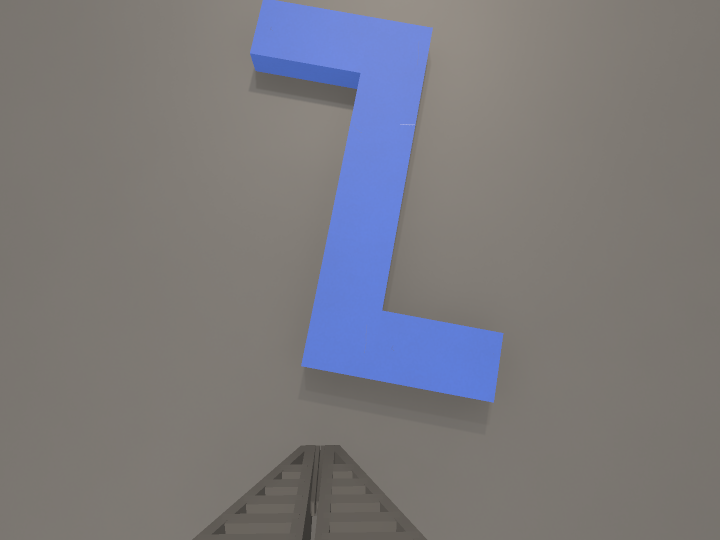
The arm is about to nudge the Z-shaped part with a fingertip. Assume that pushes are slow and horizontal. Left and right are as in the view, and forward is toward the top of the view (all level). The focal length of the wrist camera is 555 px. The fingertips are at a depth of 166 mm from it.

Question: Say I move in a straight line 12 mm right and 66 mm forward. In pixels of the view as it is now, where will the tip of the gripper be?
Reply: (360, 235)

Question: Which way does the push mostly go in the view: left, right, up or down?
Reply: up

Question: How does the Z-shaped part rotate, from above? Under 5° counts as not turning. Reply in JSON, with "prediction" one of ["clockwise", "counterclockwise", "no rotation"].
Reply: {"prediction": "no rotation"}
